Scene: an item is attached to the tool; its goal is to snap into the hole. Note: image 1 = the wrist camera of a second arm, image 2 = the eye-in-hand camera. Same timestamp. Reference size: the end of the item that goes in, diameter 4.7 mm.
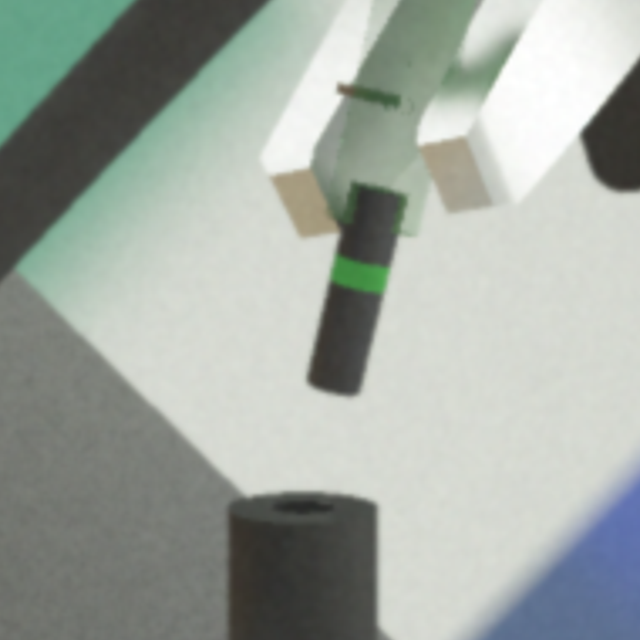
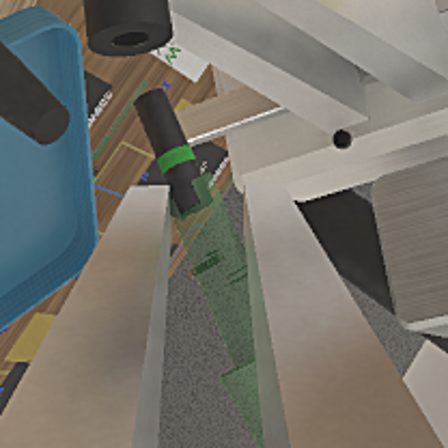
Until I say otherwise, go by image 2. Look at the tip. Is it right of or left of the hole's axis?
Right
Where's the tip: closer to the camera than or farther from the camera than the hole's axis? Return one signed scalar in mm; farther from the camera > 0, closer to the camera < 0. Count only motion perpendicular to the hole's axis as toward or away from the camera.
-2
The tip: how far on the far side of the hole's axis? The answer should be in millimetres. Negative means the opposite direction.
-2
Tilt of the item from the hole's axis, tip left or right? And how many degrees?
Left, 15 degrees
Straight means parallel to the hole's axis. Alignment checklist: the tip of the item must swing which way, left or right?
right
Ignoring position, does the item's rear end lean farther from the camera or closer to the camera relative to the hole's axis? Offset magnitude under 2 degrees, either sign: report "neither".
neither
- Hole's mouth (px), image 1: [303, 506]
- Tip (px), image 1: [332, 388]
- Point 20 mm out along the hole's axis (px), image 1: [303, 259]
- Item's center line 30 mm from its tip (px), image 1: [421, 14]
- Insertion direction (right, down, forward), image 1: [0.00, 0.99, 0.11]
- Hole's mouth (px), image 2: [130, 40]
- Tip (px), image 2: [149, 96]
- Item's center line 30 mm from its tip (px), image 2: [241, 309]
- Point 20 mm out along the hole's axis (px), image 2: [149, 176]
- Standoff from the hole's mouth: 10 mm
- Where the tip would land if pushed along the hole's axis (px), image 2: [140, 33]
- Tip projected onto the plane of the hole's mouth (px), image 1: [332, 504]
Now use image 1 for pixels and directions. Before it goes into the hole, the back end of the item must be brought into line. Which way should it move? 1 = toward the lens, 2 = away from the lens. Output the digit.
2
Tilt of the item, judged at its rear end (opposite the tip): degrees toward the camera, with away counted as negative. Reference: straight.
7°
